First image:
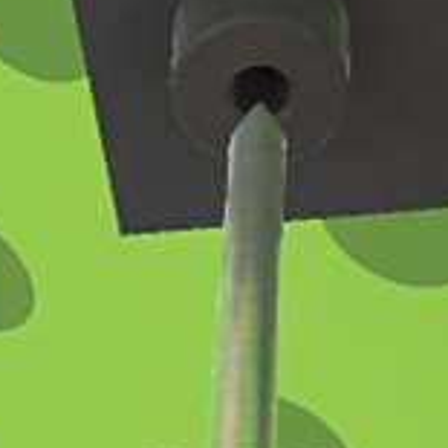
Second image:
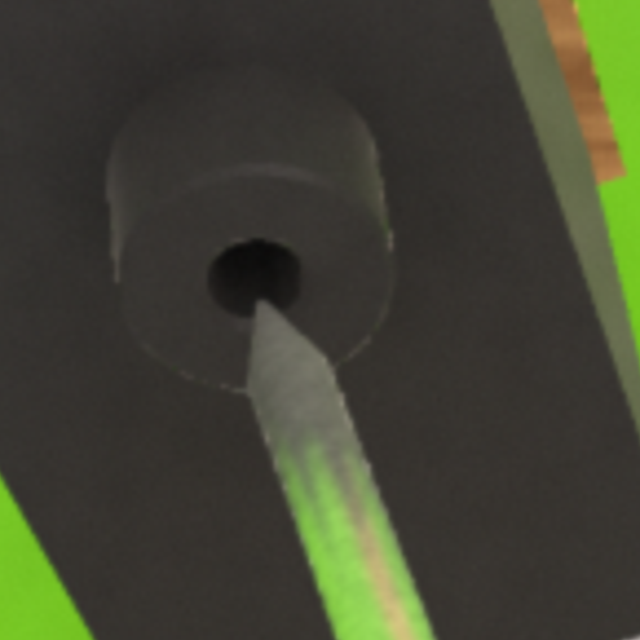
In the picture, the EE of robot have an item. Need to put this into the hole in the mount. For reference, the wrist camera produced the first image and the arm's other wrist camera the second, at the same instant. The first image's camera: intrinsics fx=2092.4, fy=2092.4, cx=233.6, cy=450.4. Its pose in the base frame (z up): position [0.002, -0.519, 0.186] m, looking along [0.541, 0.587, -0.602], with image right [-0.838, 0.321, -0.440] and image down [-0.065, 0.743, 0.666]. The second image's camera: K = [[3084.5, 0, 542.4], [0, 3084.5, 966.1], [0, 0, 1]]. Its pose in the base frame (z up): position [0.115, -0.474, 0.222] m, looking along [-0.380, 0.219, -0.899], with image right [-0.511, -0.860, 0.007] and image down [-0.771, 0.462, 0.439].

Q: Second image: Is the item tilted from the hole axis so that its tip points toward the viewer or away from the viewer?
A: away
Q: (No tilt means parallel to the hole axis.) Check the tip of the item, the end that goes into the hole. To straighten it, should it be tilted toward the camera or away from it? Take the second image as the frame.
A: Toward the camera
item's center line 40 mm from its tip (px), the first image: (243, 402)
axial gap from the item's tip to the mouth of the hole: 2 mm
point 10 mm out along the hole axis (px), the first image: (259, 173)
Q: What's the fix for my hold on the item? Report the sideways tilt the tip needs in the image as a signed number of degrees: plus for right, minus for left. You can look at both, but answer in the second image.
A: 8.1°
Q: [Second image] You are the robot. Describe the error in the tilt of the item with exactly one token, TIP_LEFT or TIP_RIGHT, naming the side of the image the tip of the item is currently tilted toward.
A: TIP_LEFT
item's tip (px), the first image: (260, 106)
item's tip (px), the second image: (262, 305)
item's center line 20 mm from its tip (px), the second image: (355, 559)
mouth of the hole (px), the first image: (260, 95)
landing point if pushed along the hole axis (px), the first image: (260, 93)
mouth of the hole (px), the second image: (256, 285)
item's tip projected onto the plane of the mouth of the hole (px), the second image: (259, 285)
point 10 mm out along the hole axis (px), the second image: (272, 415)
